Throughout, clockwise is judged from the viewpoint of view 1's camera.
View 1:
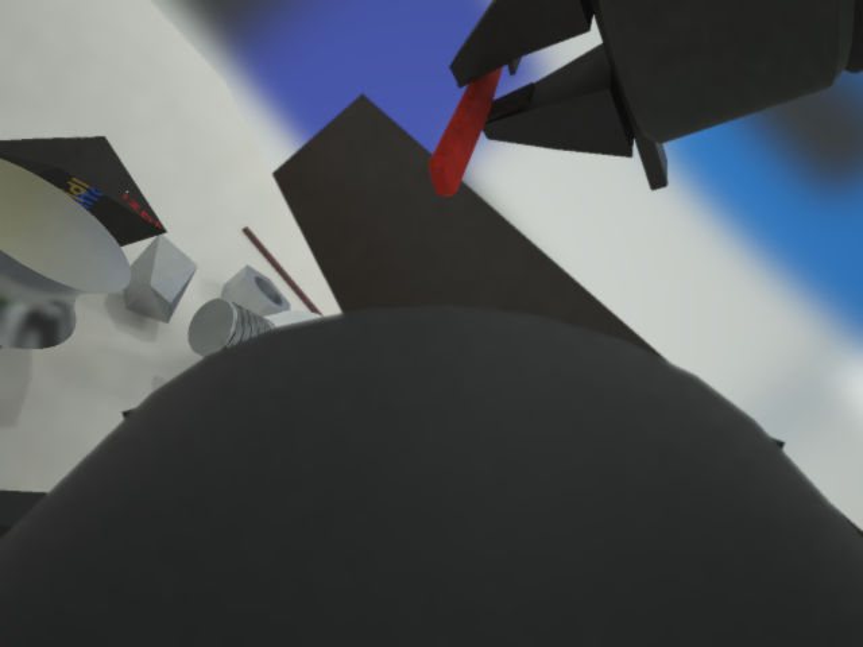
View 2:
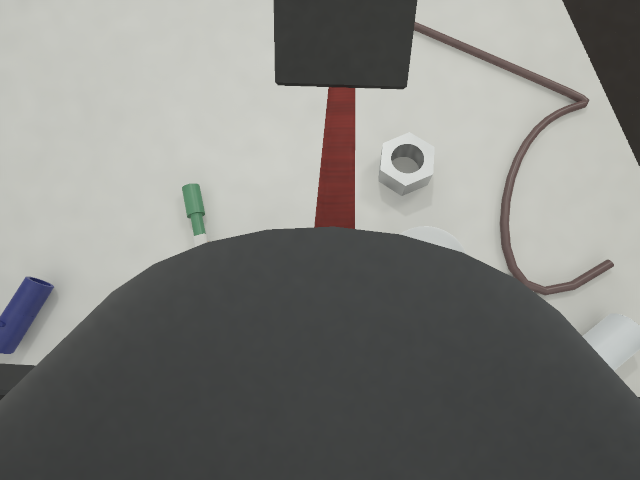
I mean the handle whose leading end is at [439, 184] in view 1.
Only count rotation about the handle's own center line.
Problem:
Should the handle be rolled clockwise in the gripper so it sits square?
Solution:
no
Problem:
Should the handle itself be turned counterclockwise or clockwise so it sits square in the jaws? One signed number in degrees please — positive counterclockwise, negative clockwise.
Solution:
13
